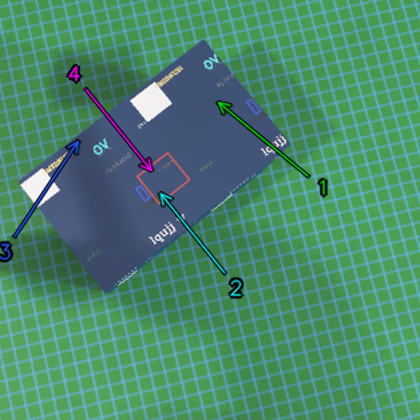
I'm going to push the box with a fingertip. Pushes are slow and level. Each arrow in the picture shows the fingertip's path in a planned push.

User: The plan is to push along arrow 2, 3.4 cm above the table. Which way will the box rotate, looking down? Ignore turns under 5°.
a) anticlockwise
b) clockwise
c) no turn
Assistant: c

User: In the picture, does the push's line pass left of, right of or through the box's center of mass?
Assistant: Through it

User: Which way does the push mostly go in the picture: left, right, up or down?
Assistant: up
